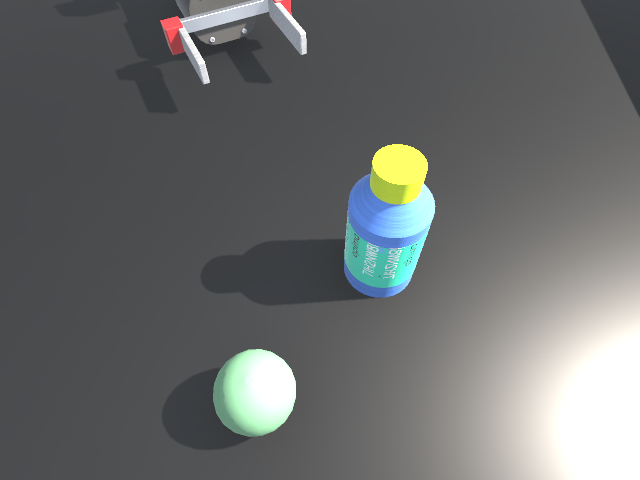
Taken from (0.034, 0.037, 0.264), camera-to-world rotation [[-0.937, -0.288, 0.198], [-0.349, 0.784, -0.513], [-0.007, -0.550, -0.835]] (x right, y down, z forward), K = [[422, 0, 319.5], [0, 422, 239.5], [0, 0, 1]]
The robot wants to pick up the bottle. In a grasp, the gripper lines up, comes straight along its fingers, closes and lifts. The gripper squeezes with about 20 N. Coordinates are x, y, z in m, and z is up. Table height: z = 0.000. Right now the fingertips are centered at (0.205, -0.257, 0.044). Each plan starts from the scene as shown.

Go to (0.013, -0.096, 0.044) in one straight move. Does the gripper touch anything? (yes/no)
no

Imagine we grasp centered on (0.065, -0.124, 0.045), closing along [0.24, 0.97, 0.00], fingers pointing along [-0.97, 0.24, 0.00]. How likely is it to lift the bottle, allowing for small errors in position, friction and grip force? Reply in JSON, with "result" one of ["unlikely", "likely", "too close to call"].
{"result": "unlikely"}

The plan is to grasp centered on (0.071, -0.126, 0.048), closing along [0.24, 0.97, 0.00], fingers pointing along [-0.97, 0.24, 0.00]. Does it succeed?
No.
